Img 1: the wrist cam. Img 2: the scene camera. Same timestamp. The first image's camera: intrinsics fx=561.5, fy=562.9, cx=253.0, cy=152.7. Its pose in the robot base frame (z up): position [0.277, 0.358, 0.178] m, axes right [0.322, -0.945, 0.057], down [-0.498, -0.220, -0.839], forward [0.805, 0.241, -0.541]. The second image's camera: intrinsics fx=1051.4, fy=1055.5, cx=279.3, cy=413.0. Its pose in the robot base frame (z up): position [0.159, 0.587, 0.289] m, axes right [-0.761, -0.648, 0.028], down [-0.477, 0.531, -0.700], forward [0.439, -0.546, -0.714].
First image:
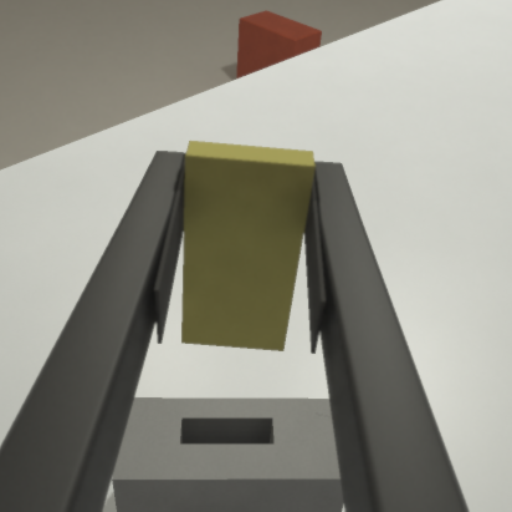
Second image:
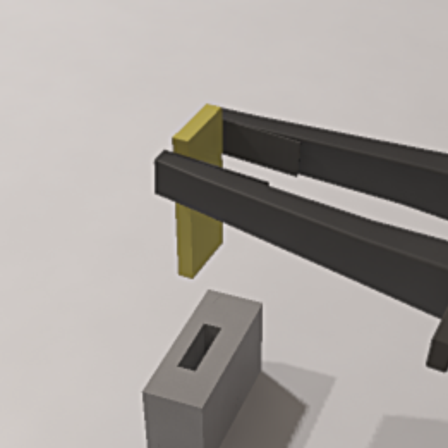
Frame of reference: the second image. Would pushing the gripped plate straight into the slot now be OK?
Not yet. Twist the gripped plate 4 degrees counterclockwise, as seen from its top. Move the gripped plate 2 mm left. Then slide it straight in.
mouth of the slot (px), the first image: (227, 430)
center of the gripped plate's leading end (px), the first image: (233, 338)
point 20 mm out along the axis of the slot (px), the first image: (229, 385)
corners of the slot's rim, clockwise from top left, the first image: (181, 418), (272, 418), (274, 443), (179, 443)
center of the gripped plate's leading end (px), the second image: (201, 259)
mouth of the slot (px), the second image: (199, 346)
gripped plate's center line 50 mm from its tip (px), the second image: (197, 122)
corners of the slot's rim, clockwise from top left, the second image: (203, 323), (221, 328), (195, 371), (176, 366)
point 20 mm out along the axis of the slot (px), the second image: (198, 303)
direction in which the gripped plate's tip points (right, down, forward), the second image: [-0.03, 0.72, 0.69]
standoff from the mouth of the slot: 40 mm
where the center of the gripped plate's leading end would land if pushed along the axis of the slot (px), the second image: (204, 347)
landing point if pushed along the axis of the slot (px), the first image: (227, 436)
